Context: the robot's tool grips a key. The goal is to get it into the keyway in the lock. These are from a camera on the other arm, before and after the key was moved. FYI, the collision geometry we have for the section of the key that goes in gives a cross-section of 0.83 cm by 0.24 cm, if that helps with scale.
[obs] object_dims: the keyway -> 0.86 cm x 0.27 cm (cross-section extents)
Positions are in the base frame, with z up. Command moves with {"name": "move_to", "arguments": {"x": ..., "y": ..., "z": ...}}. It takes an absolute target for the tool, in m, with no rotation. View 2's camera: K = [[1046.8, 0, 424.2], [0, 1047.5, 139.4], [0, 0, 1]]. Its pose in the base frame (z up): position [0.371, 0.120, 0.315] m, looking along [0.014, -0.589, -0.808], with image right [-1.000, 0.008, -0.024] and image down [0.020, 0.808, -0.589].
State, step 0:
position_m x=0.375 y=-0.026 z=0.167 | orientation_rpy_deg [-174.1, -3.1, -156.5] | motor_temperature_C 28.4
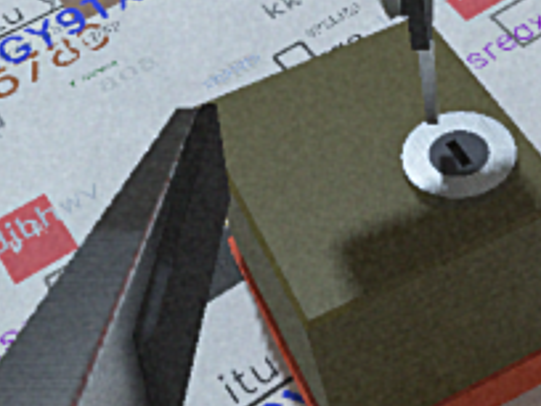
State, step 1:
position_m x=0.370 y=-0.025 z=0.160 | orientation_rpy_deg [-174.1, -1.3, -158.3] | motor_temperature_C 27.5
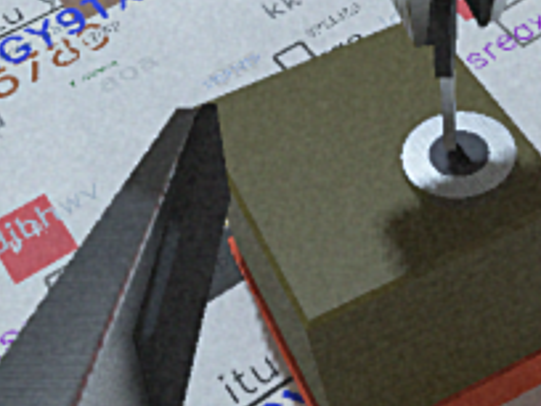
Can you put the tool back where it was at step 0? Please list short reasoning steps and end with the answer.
Now at x=0.370 y=-0.025 z=0.160
Move by x=0.005 y=-0.001 z=0.007
x: 0.370 + 0.005 = 0.375
y: -0.025 - 0.001 = -0.026
z: 0.160 + 0.007 = 0.167
Final answer: {"name": "move_to", "arguments": {"x": 0.375, "y": -0.026, "z": 0.167}}
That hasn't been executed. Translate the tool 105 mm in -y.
{"name": "move_to", "arguments": {"x": 0.370, "y": -0.130, "z": 0.160}}
